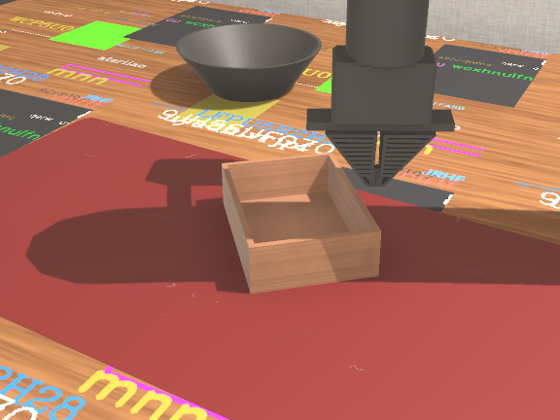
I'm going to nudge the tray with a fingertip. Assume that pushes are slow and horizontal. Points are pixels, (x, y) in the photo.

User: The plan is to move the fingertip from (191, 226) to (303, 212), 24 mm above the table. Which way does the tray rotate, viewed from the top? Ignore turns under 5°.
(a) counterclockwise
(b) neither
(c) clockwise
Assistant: a
